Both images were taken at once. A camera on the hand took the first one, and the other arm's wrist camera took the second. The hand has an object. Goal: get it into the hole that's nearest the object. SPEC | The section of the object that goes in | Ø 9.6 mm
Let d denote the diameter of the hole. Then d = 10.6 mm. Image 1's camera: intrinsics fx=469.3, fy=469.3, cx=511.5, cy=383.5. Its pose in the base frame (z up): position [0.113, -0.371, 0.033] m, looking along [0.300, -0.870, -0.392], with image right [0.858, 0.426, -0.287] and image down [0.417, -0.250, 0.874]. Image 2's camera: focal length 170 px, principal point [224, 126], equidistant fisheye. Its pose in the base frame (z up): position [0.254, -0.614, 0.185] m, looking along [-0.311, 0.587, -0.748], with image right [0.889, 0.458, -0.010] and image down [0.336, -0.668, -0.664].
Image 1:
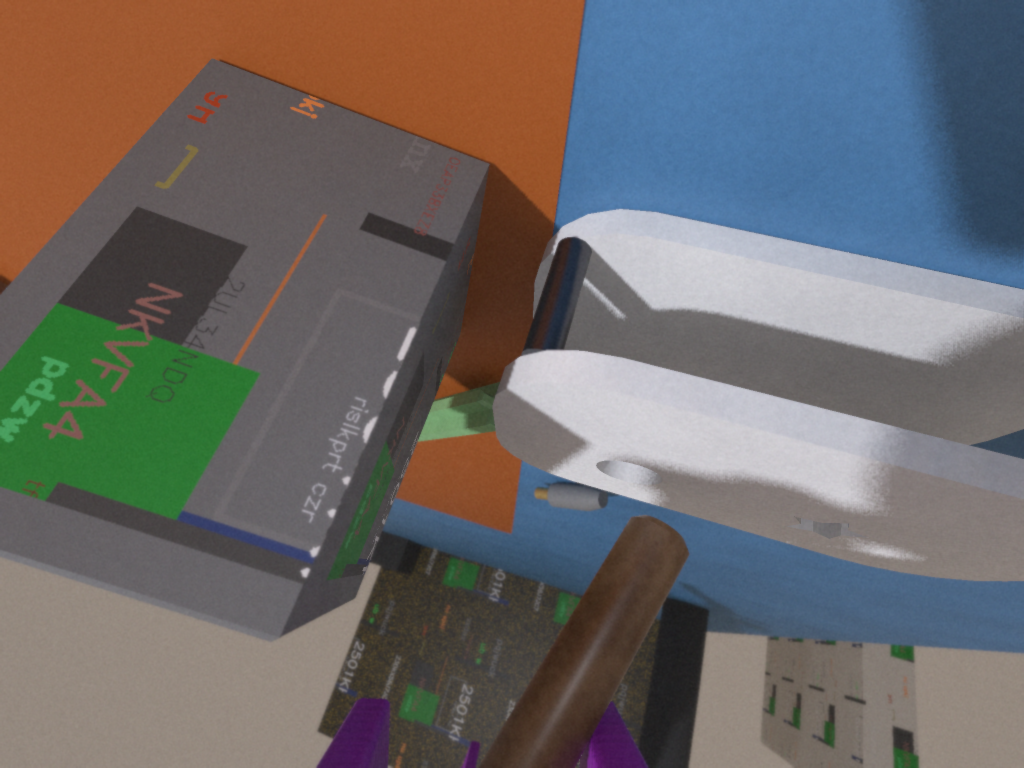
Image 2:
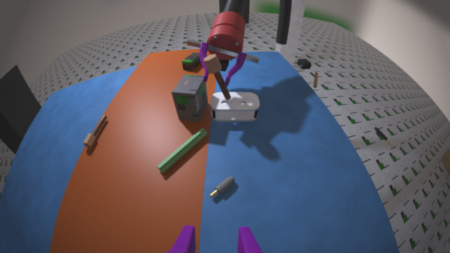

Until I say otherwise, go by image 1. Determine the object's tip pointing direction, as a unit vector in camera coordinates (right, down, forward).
[0.60, -0.71, 0.37]
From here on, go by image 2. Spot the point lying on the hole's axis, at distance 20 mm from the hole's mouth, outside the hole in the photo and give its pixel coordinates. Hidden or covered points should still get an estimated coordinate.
[224, 92]
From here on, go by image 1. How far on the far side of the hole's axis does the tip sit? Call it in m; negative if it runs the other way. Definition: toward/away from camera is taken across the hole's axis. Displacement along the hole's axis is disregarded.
-0.0003
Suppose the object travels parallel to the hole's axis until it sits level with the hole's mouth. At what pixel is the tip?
[670, 481]
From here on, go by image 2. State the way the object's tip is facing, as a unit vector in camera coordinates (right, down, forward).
[0.35, 0.66, 0.67]
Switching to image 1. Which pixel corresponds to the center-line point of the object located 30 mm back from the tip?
[550, 725]
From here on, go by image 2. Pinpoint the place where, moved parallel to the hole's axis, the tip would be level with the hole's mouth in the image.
[228, 102]
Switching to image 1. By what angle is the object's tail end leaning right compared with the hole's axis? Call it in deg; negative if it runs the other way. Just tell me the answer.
-19
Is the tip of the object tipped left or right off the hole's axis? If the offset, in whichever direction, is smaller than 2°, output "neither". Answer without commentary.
right
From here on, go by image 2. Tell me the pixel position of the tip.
[228, 98]
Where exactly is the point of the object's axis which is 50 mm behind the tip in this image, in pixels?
[216, 71]
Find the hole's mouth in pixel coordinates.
[224, 102]
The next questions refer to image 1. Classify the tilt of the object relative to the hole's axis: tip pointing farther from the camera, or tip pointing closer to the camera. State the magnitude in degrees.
farther, 7°
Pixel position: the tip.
[662, 530]
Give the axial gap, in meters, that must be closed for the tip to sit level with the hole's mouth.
0.0076 m
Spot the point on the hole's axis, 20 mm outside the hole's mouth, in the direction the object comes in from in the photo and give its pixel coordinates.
[602, 603]
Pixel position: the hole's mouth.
[628, 473]
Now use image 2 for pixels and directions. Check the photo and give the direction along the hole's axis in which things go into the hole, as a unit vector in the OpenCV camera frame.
[0.01, 0.66, 0.75]
